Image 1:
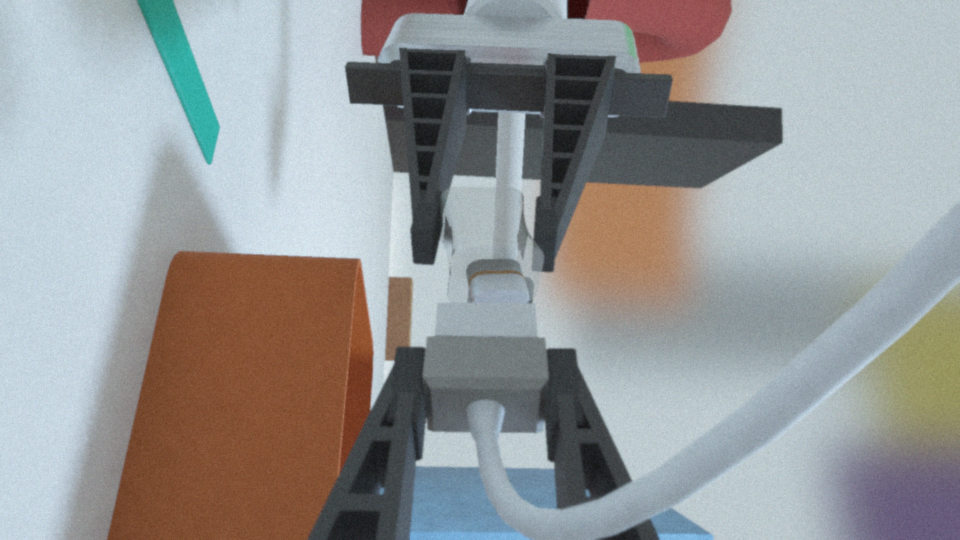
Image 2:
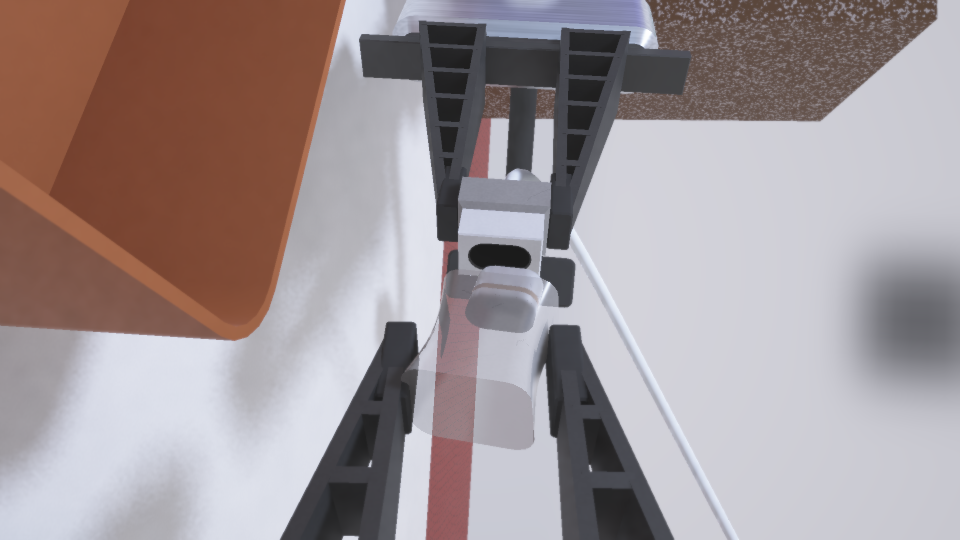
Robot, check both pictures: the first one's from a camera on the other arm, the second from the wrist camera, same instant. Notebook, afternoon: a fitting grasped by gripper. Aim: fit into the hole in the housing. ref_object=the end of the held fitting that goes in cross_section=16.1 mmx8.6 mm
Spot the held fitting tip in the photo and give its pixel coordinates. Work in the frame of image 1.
[501, 301]
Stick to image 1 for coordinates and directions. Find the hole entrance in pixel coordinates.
[486, 324]
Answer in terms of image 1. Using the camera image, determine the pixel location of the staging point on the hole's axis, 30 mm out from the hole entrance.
[486, 246]
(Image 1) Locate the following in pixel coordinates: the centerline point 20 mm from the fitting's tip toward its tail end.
[489, 254]
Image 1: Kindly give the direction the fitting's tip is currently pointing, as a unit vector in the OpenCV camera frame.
[0.15, 0.65, -0.75]
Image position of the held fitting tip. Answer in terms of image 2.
[511, 279]
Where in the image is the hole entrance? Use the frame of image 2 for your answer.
[499, 258]
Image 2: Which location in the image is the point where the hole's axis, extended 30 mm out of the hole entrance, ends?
[490, 341]
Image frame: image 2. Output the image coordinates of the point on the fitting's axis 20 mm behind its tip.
[491, 340]
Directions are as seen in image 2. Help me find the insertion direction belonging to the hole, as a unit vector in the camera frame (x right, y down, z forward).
[0.10, -0.68, 0.73]
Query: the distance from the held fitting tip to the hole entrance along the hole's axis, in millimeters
19.2
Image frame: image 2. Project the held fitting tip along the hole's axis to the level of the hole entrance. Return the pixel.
[516, 229]
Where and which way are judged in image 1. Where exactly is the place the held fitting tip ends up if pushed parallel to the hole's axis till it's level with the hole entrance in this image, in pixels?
[501, 354]
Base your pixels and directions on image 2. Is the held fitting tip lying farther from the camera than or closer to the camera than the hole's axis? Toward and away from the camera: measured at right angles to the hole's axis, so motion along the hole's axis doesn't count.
Closer
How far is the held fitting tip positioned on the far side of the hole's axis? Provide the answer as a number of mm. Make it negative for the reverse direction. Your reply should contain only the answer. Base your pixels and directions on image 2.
-10.7
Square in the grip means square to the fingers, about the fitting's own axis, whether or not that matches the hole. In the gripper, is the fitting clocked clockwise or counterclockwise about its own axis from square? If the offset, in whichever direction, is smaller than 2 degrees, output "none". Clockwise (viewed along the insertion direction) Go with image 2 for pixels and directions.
Counterclockwise
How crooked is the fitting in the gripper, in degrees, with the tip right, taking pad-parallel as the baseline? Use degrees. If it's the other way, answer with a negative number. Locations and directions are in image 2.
+13.7
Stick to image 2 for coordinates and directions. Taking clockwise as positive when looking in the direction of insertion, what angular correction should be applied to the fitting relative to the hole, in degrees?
6.0°
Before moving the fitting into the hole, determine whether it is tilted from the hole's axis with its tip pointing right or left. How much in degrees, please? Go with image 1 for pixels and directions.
9.2 degrees right
